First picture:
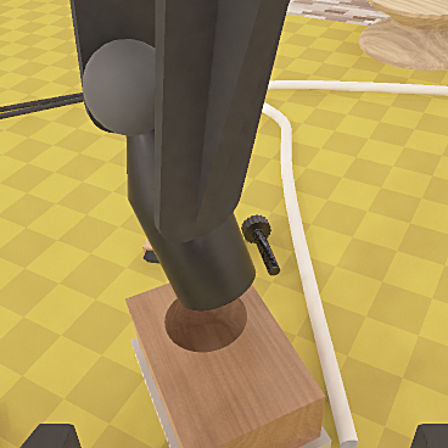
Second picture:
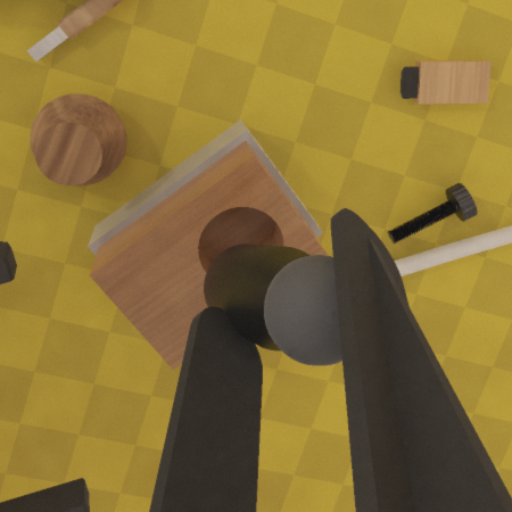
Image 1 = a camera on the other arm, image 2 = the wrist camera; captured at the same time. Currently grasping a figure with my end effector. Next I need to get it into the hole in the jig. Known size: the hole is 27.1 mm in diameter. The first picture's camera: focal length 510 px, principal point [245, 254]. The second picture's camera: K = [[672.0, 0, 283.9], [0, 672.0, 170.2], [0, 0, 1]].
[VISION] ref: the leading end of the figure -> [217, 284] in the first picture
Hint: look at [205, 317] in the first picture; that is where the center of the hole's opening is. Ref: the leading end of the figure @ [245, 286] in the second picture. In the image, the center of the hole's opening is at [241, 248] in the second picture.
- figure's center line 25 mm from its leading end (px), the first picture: [186, 213]
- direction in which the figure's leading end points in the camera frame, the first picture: [0.32, 0.81, 0.50]
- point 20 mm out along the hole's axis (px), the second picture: [248, 272]
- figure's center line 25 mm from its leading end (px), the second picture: [269, 294]
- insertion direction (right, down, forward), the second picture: [-0.15, -0.23, 0.96]
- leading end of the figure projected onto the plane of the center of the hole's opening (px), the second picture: [240, 264]
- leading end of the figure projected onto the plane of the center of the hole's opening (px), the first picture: [221, 320]
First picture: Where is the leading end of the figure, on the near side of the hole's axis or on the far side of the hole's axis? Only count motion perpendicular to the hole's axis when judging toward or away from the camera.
near side
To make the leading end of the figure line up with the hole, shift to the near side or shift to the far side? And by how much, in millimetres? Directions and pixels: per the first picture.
2.3 mm to the far side
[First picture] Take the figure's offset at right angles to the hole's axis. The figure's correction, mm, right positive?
-4.9 mm
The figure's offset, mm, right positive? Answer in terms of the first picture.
4.9 mm
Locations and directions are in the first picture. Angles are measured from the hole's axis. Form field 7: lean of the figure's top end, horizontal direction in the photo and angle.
Left, 14°
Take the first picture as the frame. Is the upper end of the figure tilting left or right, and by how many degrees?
Left, 14 degrees
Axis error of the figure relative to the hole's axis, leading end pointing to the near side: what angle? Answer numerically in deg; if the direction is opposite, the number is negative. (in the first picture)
15
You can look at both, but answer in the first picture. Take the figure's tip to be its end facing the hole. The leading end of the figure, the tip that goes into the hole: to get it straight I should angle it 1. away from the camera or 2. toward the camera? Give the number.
1
